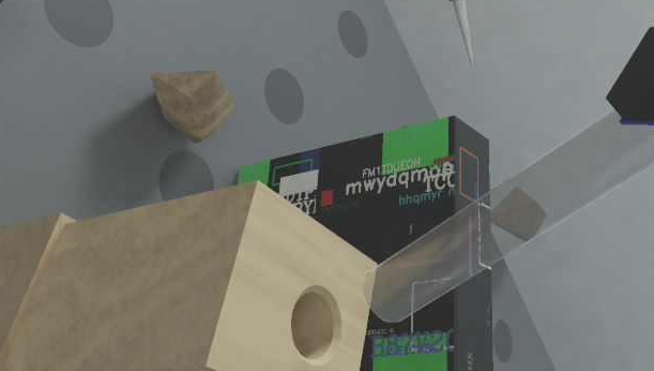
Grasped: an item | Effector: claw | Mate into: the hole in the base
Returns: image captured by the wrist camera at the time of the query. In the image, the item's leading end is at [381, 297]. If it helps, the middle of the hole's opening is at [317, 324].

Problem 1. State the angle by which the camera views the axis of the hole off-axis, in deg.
50°
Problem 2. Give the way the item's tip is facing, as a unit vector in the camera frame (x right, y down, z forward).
[-0.75, 0.55, 0.37]
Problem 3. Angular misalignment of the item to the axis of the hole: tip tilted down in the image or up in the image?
Down
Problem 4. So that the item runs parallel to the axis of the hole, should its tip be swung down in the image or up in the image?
Up
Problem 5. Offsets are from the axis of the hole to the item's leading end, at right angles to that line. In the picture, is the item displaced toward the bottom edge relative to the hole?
No
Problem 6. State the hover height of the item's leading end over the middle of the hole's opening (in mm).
11.1 mm
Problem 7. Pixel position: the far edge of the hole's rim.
[338, 322]
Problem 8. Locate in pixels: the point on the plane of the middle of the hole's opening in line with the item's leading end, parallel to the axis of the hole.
[330, 303]
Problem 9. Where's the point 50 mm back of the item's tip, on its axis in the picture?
[625, 141]
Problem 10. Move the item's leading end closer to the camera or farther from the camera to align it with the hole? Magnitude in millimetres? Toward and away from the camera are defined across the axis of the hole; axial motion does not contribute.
Closer, 4.0 mm
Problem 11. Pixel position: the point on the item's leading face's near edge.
[365, 299]
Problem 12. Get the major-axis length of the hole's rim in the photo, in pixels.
68 px
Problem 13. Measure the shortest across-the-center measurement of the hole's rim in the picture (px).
43 px
